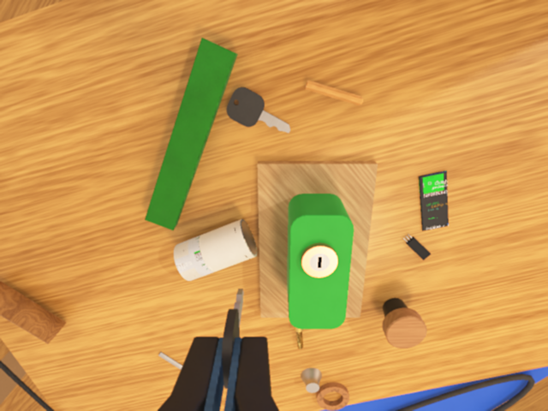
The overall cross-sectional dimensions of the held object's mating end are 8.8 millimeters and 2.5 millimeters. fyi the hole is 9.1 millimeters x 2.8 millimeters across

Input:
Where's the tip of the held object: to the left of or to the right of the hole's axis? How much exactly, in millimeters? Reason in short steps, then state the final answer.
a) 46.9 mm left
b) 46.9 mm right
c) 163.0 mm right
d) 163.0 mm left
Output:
Tip at [240, 290], hole at [319, 262]
Gap along the axis ≈ 73.3 mm
Pushed straight in, it lands at [250, 227]
Its miss has a component of 67.0 px to the left
Scale that way ≈ 1.43 px/mm
Offset = 67.0 / 1.43 = 46.9 mm
Answer: a
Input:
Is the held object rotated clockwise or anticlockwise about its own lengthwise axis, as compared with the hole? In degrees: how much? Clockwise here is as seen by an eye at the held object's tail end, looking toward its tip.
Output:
0°
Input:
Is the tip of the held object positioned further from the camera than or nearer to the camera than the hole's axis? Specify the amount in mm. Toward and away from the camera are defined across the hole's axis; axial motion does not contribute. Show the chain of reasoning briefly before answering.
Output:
Tip at [240, 290], hole at [319, 262]
Gap along the axis ≈ 73.3 mm
Pushed straight in, it lands at [250, 227]
Its miss has a component of 38.1 px nearer to the camera
Scale that way ≈ 1.27 px/mm
Offset = 38.1 / 1.27 = 30.0 mm
Answer: Nearer, 30.0 mm
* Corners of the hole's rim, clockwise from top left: [318, 256], [322, 256], [321, 267], [317, 267]
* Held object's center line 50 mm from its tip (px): [227, 372]
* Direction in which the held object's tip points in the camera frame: [0.00, -0.39, 0.92]
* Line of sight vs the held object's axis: 35°
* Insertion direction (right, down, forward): [0.00, -0.39, 0.92]
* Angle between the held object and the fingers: 0°
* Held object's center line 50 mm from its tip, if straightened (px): [227, 372]
